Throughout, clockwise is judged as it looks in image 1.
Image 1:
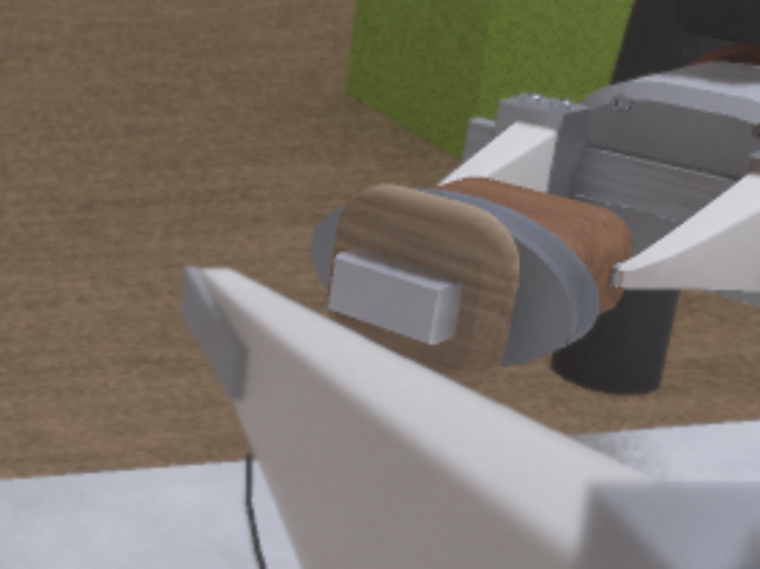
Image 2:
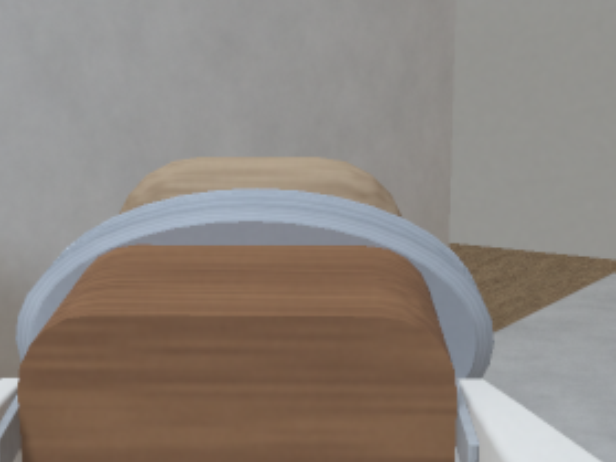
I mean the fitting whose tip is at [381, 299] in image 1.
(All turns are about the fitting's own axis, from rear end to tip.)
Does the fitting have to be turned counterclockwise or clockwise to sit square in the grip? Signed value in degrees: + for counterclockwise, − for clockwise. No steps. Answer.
0
